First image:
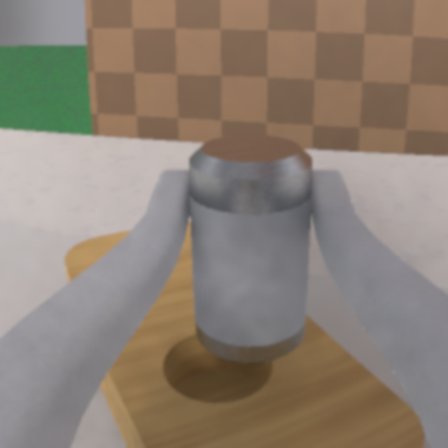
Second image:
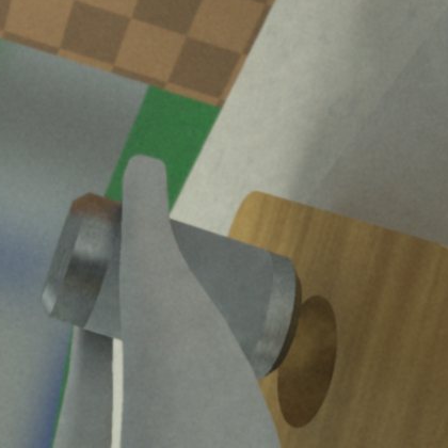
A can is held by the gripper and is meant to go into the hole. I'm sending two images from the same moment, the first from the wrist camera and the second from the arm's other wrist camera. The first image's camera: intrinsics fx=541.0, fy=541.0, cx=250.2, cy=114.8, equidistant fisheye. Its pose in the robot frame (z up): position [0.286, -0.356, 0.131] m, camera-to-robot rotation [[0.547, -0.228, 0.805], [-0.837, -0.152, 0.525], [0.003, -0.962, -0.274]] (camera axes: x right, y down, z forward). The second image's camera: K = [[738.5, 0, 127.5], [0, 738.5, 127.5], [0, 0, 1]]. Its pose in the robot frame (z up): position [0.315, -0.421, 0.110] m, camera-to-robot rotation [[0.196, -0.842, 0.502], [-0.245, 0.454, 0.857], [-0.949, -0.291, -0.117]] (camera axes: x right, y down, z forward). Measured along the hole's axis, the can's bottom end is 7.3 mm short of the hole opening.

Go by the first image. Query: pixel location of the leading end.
x=250, y=337
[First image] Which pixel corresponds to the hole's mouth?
x=217, y=364
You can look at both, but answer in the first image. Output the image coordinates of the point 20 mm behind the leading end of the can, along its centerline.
x=250, y=244
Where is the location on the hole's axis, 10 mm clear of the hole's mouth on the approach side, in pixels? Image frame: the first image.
x=216, y=325
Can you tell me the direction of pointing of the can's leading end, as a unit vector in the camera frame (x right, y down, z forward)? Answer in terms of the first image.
[0.00, 0.98, 0.22]
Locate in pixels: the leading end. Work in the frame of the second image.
x=279, y=321
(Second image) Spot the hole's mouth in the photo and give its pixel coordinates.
x=305, y=359
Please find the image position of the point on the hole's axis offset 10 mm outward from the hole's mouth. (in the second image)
x=248, y=344
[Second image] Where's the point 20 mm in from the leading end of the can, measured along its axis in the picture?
x=161, y=283
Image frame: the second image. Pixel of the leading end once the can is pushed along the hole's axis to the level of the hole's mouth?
x=322, y=333
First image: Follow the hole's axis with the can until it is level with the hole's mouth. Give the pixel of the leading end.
x=250, y=366
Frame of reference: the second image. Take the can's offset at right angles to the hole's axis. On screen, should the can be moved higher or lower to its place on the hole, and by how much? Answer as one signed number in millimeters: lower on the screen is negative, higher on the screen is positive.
-4.8 mm
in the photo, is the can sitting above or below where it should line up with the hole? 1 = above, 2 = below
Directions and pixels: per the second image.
1
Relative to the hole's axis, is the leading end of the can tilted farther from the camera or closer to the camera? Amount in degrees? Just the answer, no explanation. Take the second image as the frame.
3 degrees closer
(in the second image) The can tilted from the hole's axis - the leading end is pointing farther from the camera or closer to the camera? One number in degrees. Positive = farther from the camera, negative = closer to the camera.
-3
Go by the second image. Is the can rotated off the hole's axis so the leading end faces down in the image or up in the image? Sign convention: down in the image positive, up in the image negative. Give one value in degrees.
2
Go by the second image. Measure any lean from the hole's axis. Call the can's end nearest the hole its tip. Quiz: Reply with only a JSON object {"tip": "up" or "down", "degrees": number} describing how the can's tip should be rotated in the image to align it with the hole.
{"tip": "up", "degrees": 2}
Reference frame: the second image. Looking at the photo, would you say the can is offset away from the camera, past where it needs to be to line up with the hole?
No
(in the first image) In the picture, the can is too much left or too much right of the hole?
Too much right
